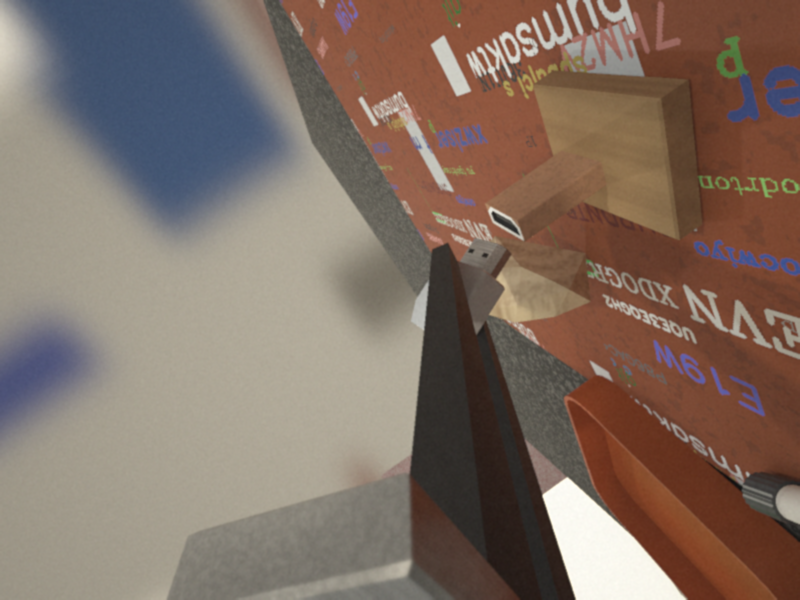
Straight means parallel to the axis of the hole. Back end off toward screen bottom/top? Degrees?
Toward screen bottom, 22.8°
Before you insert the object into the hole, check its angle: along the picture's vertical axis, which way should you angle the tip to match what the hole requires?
Down
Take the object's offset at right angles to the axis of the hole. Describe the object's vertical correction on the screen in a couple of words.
Move it up
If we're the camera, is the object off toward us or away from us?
toward us
